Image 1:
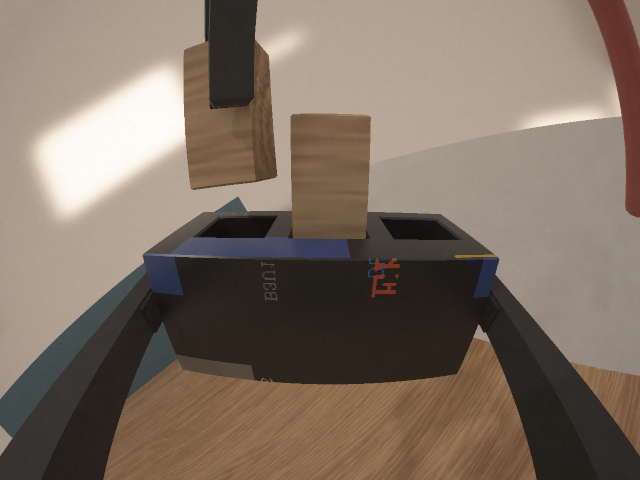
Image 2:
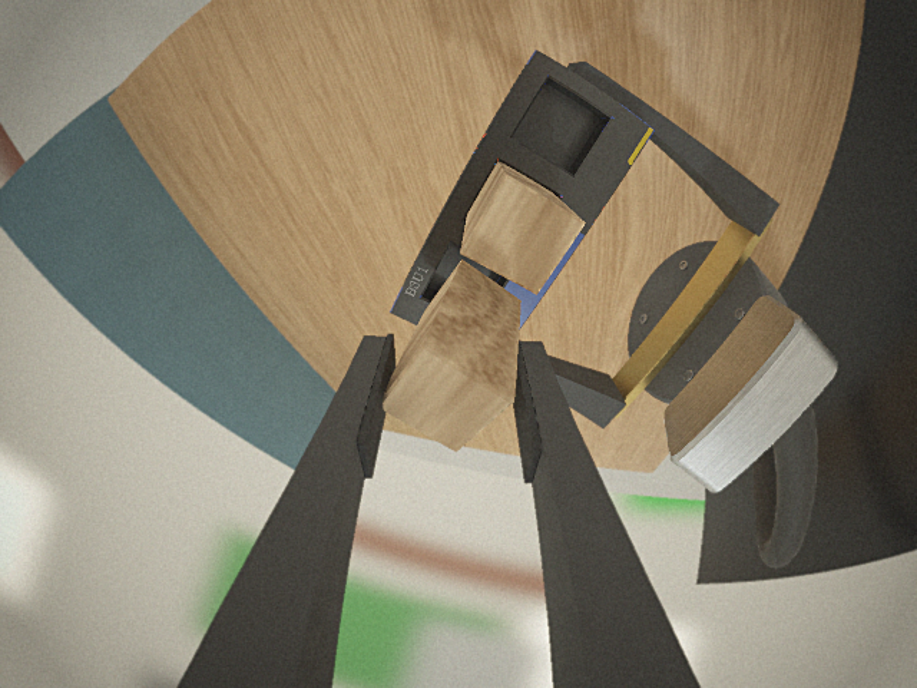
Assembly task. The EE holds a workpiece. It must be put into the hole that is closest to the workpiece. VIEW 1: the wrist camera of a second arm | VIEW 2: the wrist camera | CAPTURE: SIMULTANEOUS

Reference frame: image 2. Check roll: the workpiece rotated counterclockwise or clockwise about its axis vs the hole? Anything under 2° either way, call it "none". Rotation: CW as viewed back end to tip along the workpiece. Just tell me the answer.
Clockwise
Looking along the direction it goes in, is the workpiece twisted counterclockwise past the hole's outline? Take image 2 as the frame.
No.
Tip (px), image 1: (236, 183)
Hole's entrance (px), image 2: (465, 286)
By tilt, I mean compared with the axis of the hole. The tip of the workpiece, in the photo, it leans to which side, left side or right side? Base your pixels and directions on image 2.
right
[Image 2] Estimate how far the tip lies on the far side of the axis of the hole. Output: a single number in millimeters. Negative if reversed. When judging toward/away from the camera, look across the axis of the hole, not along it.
0
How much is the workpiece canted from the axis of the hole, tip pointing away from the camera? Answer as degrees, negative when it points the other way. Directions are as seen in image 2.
-2
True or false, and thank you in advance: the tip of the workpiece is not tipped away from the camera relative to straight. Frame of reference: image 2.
True
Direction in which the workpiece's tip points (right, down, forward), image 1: [0.07, 0.96, 0.28]
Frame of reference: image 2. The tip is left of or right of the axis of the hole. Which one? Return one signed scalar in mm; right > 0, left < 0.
2
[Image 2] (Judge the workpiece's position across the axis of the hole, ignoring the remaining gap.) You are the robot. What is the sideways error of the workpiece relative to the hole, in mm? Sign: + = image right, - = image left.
+2 mm
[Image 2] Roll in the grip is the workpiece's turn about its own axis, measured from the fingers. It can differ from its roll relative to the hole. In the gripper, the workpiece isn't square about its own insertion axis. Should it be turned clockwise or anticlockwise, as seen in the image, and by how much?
anticlockwise, 31°
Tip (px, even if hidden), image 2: (472, 304)
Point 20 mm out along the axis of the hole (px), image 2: (462, 316)
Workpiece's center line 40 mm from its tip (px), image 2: (442, 401)
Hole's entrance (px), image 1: (238, 225)
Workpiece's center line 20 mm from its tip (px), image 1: (230, 115)
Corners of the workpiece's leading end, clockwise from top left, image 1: (193, 190), (223, 183), (275, 177), (254, 182)
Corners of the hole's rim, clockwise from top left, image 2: (451, 243), (510, 274), (477, 325), (421, 297)
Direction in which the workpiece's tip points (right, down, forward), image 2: [0.17, -0.54, 0.82]
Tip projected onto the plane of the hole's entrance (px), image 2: (473, 285)
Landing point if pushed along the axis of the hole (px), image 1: (240, 227)
